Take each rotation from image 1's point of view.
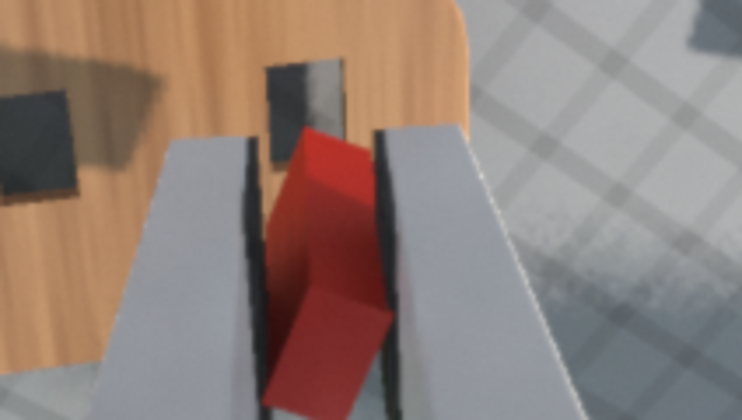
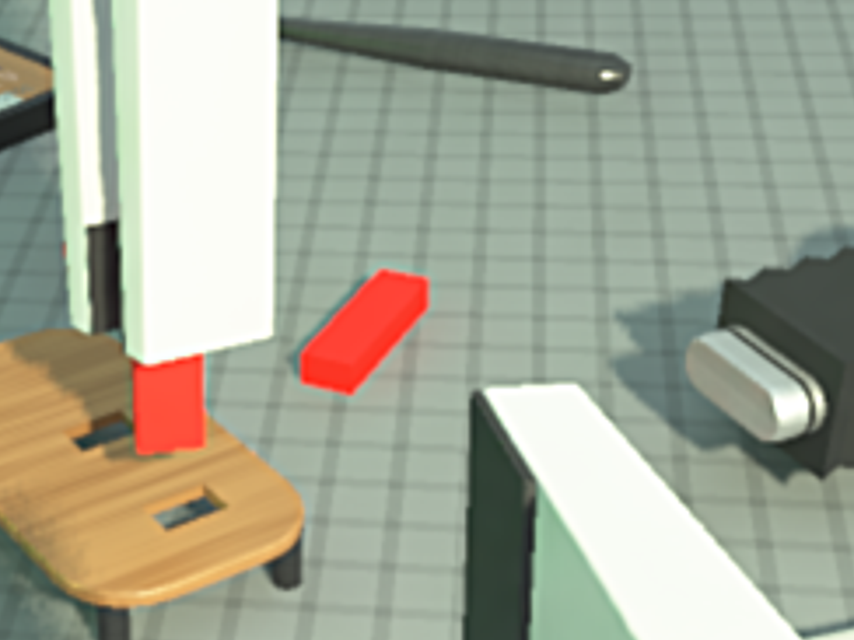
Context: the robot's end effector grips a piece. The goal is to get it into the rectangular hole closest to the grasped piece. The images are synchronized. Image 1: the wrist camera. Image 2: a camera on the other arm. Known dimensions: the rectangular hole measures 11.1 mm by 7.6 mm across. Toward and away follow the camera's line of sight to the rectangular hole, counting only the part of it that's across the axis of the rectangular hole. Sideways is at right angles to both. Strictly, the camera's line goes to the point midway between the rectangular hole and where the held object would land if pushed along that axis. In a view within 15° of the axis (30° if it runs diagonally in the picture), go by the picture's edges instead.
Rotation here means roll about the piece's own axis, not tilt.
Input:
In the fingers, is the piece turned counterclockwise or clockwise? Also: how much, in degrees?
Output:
clockwise, 23°

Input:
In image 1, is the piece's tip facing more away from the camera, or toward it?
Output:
away

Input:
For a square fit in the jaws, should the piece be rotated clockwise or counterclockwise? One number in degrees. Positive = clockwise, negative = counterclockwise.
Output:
-23
